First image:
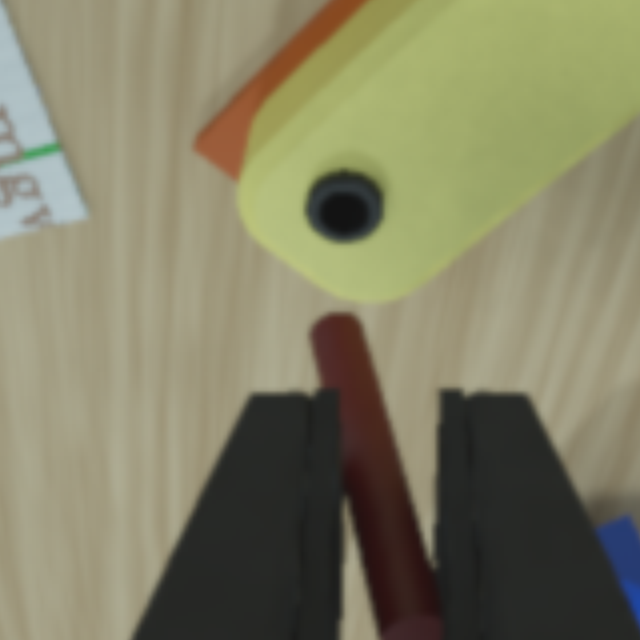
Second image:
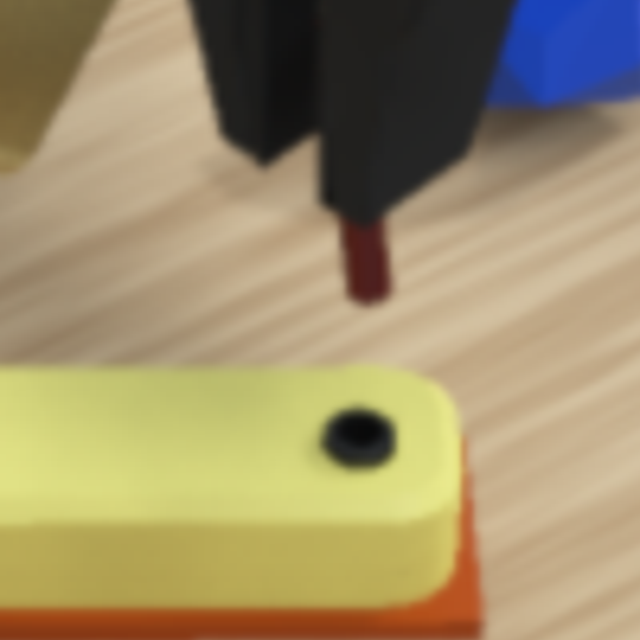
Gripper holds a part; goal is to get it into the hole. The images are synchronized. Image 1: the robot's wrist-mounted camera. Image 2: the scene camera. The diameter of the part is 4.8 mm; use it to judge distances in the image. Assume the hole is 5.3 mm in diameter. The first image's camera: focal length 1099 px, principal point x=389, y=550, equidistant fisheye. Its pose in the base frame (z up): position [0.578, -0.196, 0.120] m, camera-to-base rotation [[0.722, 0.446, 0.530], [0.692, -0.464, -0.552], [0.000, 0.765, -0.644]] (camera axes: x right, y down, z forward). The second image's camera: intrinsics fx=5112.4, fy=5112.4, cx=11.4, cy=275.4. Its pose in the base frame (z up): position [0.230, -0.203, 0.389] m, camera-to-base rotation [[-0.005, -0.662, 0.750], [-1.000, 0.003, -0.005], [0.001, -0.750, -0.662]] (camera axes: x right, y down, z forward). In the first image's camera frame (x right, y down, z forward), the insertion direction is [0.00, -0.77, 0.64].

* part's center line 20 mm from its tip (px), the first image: x=380, y=502
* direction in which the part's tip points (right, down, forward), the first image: [-0.19, -0.75, 0.63]
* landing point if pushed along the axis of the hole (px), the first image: x=343, y=213
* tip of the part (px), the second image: x=369, y=292
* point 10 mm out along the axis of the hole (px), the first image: x=340, y=271
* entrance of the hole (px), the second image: x=360, y=430
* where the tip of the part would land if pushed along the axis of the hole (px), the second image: x=360, y=430
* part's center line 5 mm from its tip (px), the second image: x=365, y=251
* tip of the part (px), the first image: x=336, y=333

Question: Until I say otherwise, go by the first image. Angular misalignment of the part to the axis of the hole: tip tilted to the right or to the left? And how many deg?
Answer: 11° left

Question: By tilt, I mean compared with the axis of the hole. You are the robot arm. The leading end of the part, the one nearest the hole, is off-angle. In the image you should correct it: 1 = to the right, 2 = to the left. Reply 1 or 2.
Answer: 1
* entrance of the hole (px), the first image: x=344, y=213

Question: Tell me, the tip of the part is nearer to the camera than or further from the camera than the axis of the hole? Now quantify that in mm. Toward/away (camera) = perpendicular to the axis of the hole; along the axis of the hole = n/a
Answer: 0.0 mm
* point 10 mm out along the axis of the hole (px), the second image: x=364, y=358
